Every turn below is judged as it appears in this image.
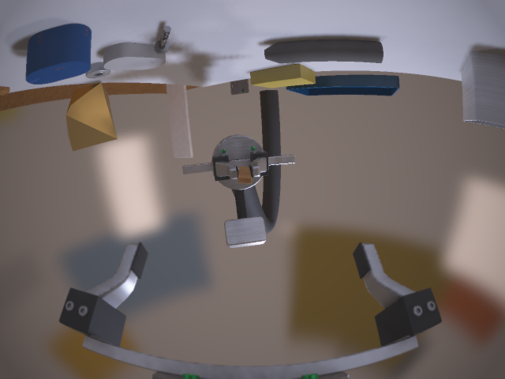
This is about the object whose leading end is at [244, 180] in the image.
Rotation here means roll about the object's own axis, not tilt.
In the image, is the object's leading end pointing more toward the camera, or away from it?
toward

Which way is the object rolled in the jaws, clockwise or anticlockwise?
clockwise
